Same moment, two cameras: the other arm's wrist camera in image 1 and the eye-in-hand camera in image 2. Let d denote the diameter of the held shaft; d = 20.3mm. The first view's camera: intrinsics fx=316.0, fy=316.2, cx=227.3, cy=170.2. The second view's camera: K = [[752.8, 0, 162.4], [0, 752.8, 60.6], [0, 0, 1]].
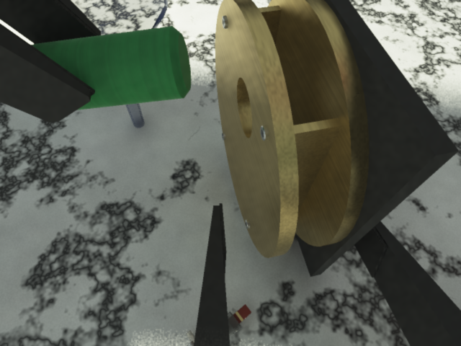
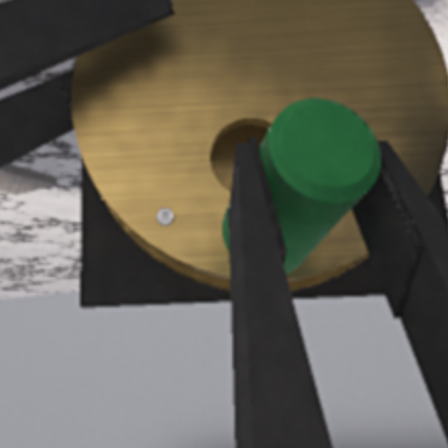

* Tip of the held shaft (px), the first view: [185, 62]
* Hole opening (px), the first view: [243, 108]
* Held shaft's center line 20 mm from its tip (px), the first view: [120, 70]
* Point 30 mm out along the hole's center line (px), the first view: [162, 121]
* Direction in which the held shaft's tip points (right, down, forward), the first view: [0.99, -0.09, -0.08]
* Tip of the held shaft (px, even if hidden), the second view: [263, 235]
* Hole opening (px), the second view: [251, 157]
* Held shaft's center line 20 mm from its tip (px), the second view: [286, 202]
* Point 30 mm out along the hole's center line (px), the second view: [258, 119]
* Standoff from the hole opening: 19.5 mm
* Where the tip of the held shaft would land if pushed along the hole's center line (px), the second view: [259, 250]
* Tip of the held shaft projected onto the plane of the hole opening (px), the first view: [248, 53]

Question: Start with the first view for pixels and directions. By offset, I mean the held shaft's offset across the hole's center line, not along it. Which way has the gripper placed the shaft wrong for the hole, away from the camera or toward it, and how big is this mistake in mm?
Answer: Toward the camera, 17.1 mm.

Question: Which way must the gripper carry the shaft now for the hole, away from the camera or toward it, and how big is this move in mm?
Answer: Away from the camera, 17.1 mm.

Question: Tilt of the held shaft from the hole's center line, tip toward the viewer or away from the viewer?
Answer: Toward

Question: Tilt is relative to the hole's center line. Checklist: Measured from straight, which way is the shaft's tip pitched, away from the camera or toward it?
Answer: The tip is pitched 13° toward the camera.

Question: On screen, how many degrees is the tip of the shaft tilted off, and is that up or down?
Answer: 2°, down

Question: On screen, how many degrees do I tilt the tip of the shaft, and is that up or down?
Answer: 2°, up
